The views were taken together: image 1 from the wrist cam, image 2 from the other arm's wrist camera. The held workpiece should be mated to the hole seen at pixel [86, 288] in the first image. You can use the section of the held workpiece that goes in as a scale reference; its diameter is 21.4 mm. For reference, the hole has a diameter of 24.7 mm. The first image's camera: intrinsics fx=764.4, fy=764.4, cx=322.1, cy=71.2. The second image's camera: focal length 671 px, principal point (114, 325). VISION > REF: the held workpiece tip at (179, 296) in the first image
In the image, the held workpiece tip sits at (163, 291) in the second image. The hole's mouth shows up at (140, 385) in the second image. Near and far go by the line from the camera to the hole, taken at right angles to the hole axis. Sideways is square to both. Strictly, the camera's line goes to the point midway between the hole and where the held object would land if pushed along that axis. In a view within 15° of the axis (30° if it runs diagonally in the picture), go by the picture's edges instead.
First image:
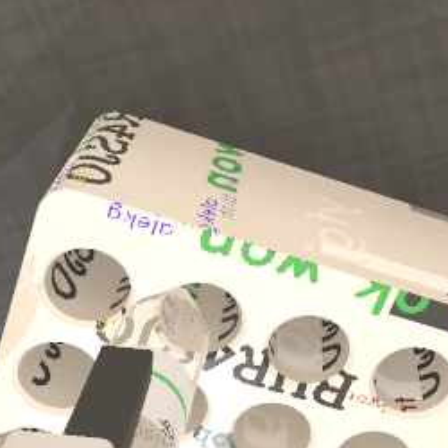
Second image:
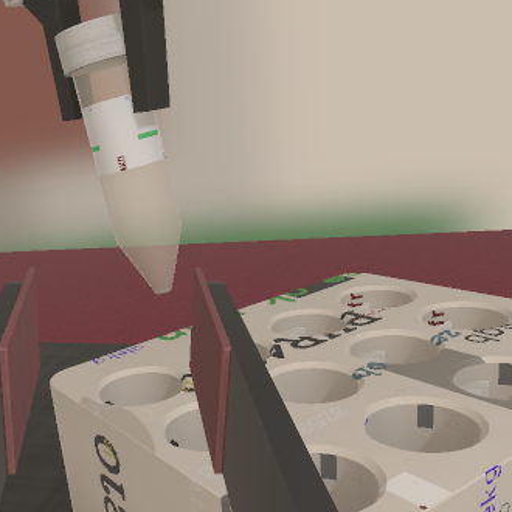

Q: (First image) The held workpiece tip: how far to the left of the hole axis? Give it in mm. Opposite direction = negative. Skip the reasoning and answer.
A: -24.5
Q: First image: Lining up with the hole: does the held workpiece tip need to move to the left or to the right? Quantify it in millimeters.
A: 24.5 mm left
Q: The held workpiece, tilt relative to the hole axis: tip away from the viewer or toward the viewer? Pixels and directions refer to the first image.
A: away
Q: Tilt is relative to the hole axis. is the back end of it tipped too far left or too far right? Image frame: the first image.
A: left
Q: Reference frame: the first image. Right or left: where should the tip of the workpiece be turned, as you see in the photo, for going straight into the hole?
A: left
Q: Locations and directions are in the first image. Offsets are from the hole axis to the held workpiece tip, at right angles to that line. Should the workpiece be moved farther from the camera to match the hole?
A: Yes
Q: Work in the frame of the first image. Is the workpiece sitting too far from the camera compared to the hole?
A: No
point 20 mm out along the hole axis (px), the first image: (65, 334)
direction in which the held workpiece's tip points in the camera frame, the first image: [0.01, -0.20, 0.98]
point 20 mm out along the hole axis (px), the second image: (131, 320)
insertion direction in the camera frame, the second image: [0.14, 0.94, 0.32]
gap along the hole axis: 18.7 mm
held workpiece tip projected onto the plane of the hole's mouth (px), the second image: (169, 344)
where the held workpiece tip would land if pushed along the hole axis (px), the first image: (190, 256)
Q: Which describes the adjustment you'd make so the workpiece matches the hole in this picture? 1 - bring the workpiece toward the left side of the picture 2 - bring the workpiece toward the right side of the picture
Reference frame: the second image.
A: 1
